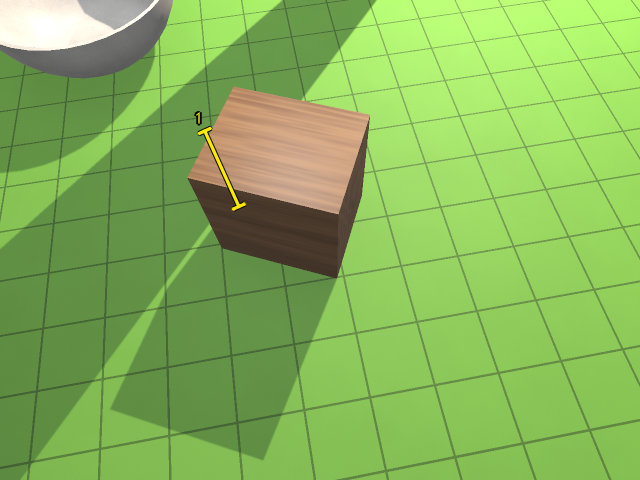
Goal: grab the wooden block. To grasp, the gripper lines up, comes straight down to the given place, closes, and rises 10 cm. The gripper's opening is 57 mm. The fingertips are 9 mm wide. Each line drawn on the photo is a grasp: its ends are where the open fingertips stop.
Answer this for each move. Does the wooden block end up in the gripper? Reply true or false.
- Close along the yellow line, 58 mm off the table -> false
